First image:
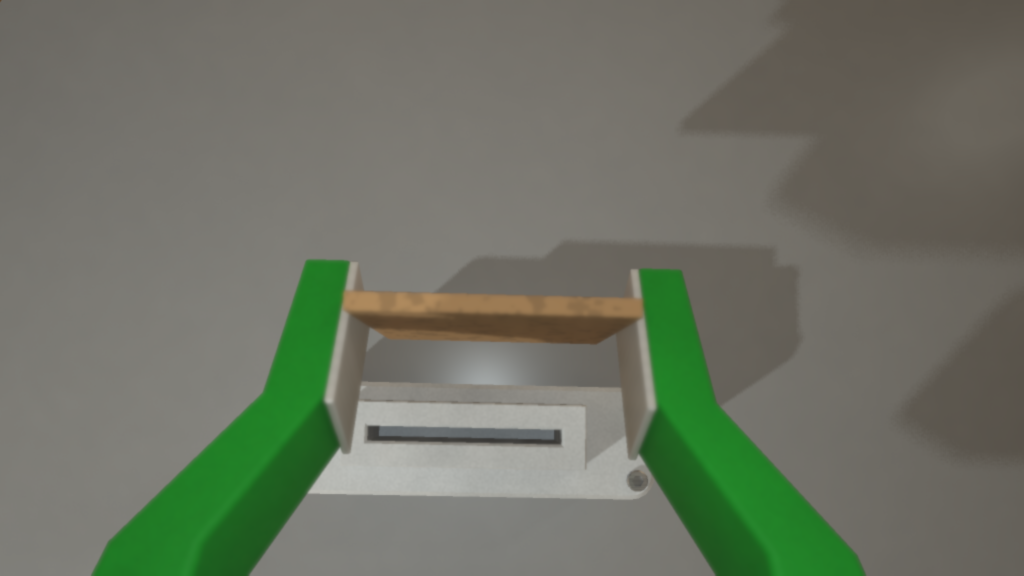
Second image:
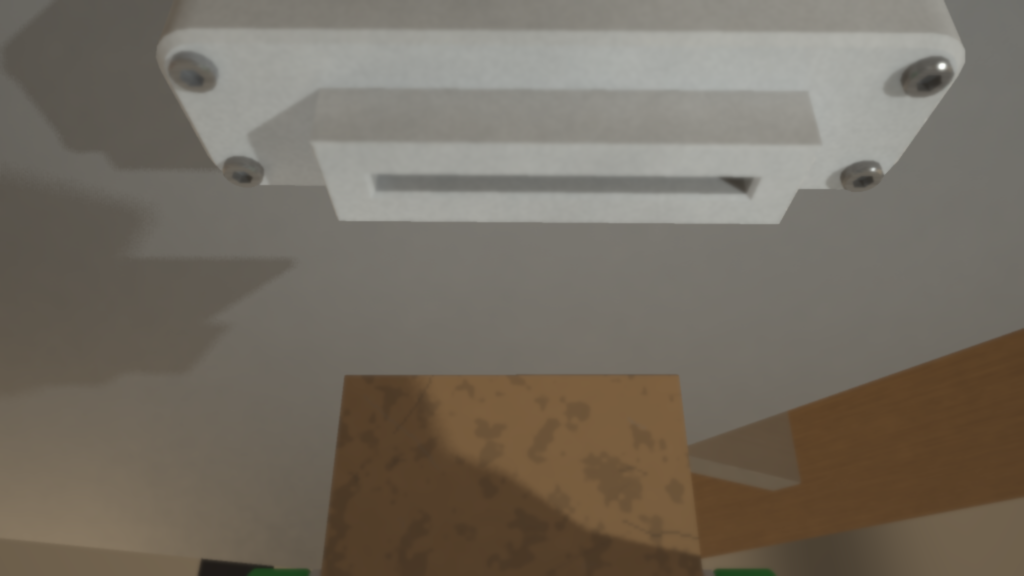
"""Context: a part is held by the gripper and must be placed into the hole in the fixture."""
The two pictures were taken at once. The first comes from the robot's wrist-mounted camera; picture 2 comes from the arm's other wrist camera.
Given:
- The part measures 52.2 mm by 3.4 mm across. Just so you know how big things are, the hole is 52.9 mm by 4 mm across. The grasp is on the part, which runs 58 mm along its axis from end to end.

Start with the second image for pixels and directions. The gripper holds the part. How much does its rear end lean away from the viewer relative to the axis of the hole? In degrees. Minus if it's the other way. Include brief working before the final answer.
Leading end at [511, 378]
20 mm back along its center line: [511, 507]
If it were straight, that would be at [510, 506]
The difference has a component of 0.5 px away from the viewer
At about 1.66 px/mm, that's 0.5 / 1.66 = 0.3 mm
Its rear end leans asin(0.3 / 20) = 1° that way, so its leading end points toward the viewer
Answer: 1
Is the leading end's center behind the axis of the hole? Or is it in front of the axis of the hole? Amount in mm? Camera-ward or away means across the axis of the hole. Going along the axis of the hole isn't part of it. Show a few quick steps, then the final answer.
Leading end at [511, 378], hole at [561, 187]
Gap along the axis ≈ 17.7 mm
Pushed straight in, it lands at [512, 281]
Its miss has a component of 92.5 px away from the viewer
Scale that way ≈ 3.59 px/mm
Offset = 92.5 / 3.59 = 25.8 mm
Answer: 25.8 mm behind
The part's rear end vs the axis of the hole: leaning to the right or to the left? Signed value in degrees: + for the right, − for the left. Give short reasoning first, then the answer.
Leading end at [511, 378]
20 mm back along its center line: [511, 507]
If it were straight, that would be at [510, 506]
The difference has a component of 1.3 px to the right
At about 6.9 px/mm, that's 1.3 / 6.9 = 0.2 mm
Its rear end leans asin(0.2 / 20) = 1° that way, so its leading end points to the left
Answer: 1
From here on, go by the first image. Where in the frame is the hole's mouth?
[464, 435]
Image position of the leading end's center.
[493, 335]
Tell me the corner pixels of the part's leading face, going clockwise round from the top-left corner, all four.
[389, 325], [596, 331], [596, 344], [389, 339]
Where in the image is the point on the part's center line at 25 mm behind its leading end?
[493, 324]
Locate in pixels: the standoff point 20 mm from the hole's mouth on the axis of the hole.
[462, 440]
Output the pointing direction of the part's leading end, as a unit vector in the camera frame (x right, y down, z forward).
[-0.03, 0.16, 0.99]
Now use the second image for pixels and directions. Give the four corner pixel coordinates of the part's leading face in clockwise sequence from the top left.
[344, 374], [678, 374], [674, 382], [348, 382]
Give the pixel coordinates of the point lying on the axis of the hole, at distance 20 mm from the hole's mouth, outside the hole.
[565, 314]
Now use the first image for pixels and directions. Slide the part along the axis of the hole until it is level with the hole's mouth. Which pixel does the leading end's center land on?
[492, 340]
